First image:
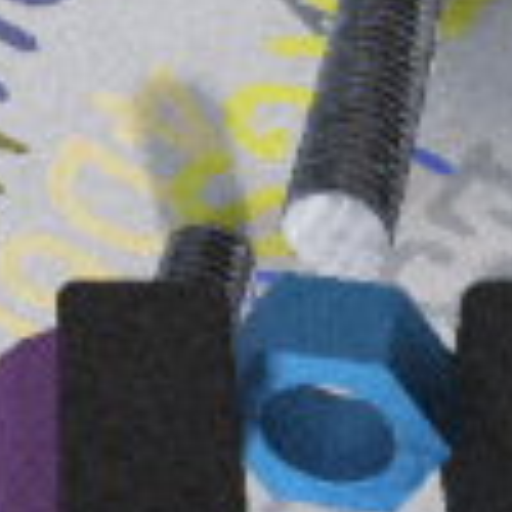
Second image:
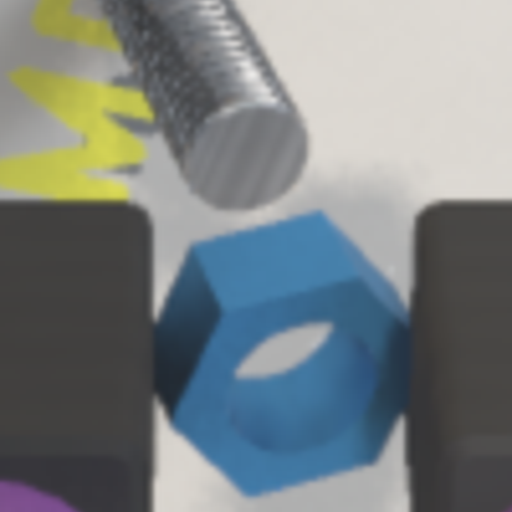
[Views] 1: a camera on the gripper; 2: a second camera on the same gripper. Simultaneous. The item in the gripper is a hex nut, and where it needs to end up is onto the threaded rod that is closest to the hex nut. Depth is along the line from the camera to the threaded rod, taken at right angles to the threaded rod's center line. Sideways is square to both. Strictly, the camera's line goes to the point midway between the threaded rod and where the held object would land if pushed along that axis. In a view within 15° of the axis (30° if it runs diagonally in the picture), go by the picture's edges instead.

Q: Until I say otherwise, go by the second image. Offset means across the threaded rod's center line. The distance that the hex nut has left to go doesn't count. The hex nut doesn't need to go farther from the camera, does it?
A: No, it doesn't.
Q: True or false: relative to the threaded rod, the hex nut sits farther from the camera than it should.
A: True
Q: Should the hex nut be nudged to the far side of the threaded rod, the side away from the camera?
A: No
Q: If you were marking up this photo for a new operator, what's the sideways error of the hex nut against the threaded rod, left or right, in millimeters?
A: Left, 2.4 mm
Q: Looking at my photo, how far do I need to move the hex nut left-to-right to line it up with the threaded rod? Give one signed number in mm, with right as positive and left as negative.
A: +2.4 mm
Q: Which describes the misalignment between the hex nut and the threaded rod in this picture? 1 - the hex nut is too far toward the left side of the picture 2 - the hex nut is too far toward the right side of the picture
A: 1
